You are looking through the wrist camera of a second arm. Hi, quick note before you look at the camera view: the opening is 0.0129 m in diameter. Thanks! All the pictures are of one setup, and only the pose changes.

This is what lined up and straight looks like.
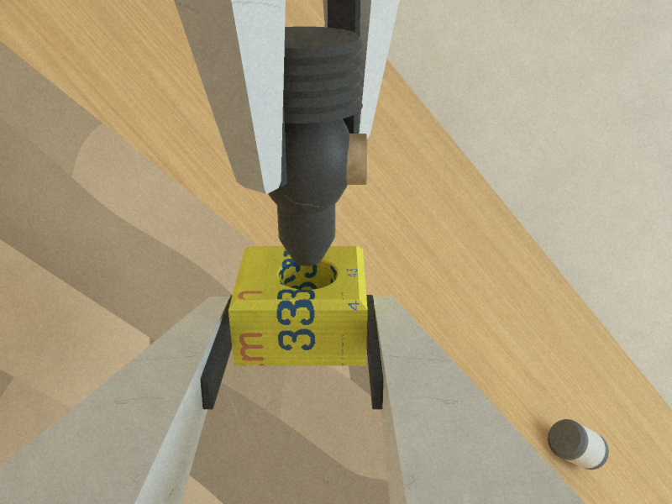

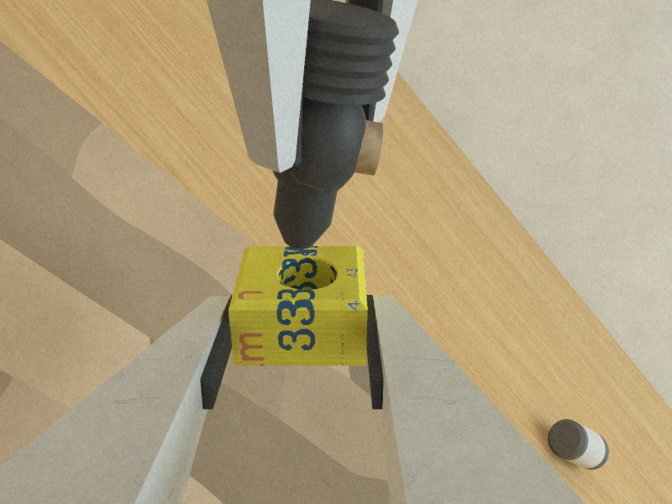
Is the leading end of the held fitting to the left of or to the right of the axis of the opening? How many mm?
1.8 mm left
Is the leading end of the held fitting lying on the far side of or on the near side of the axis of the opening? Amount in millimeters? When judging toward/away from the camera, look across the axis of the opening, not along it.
2.2 mm to the near side
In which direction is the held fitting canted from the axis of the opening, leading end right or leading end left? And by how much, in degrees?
9.8° left
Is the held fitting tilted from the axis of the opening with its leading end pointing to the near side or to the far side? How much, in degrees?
2.2° to the far side
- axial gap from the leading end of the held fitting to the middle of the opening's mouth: 9.3 mm

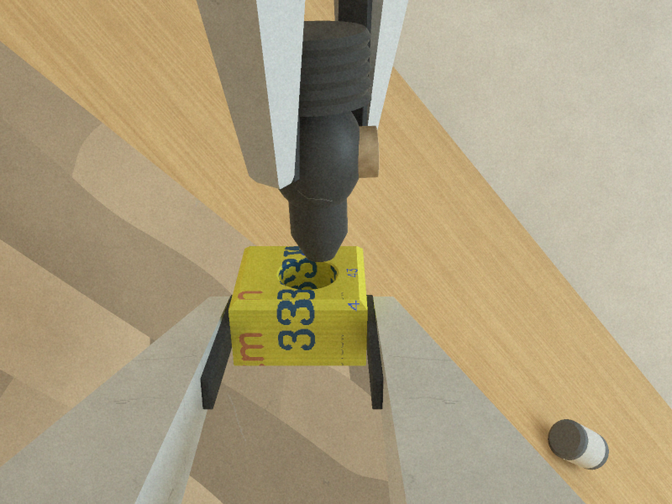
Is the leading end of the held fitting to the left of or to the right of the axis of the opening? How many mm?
2.8 mm right
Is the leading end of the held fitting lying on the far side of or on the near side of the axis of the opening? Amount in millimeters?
0.6 mm to the near side
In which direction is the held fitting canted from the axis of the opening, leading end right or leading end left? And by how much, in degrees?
1.9° right
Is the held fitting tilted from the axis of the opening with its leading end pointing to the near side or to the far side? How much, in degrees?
0.7° to the near side
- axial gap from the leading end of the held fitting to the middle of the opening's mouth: 4.9 mm

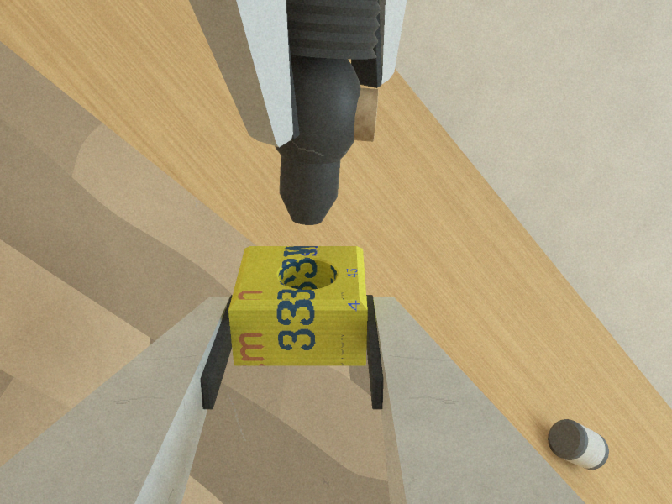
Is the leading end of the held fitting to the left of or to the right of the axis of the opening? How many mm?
0.1 mm right
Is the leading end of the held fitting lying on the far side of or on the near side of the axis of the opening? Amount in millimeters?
0.1 mm to the near side
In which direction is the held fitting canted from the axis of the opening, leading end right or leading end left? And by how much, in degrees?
4.7° left
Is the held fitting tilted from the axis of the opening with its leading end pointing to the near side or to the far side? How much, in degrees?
7.0° to the near side
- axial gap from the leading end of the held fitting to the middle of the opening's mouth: 13.1 mm
